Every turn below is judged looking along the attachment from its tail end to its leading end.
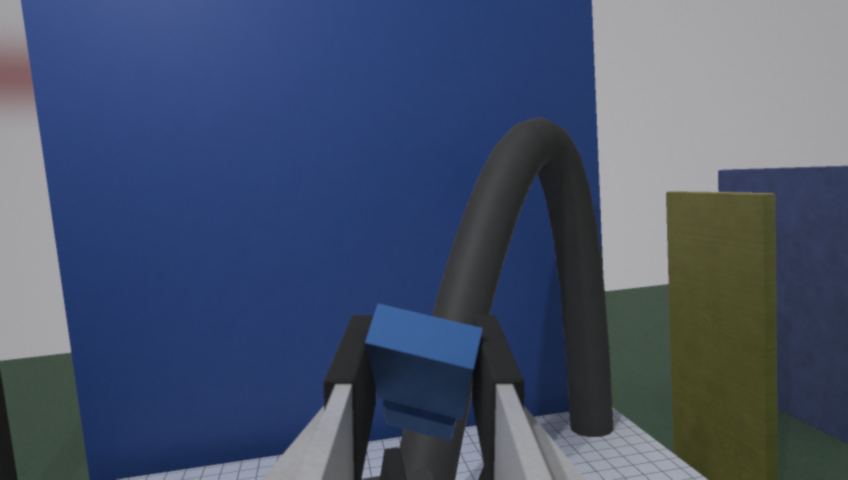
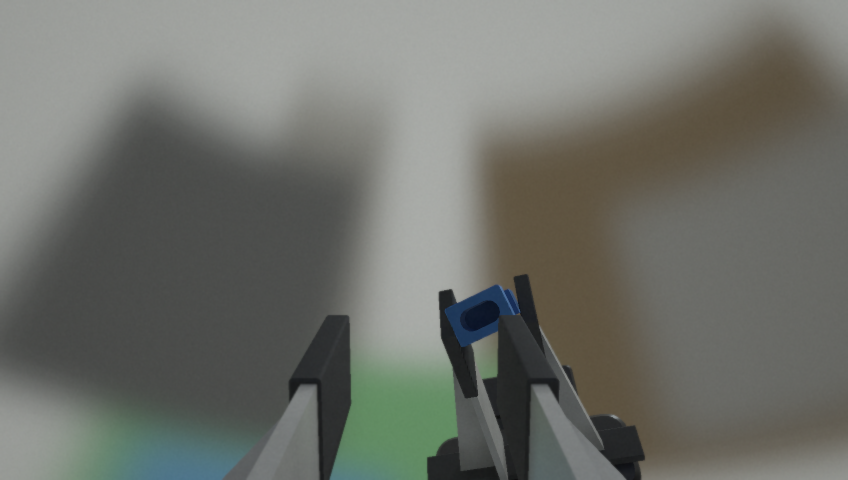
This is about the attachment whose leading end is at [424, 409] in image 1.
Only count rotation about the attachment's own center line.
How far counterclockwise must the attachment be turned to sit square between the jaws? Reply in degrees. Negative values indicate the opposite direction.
14
